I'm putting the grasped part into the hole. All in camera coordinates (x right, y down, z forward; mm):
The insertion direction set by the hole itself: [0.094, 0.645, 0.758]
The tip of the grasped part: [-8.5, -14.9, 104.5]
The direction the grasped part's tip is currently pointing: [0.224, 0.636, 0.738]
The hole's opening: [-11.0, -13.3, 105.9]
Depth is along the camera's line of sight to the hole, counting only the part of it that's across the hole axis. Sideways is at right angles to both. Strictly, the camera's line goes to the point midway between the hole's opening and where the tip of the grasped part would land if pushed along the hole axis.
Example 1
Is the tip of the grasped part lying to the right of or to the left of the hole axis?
right
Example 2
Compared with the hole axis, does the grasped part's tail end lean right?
no
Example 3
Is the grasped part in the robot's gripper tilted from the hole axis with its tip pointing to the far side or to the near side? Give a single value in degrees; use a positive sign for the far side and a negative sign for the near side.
-1.9
